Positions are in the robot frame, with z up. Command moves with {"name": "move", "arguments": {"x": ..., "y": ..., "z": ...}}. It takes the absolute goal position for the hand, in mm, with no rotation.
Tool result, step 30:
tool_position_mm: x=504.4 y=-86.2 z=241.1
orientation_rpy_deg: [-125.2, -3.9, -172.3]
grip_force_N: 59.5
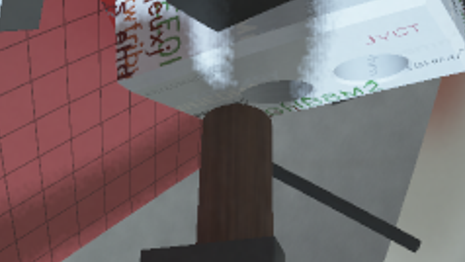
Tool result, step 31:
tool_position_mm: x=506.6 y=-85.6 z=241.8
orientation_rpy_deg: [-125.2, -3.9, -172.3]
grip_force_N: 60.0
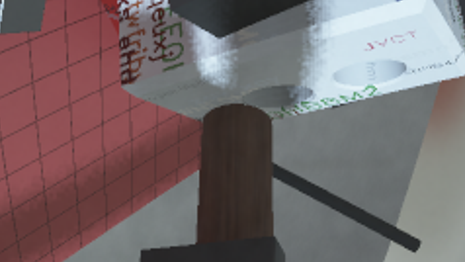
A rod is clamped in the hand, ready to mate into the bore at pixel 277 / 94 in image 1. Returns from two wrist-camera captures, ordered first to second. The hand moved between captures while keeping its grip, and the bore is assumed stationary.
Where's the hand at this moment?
x=506.6 y=-85.6 z=241.8
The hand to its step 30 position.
{"name": "move", "arguments": {"x": 504.4, "y": -86.2, "z": 241.1}}
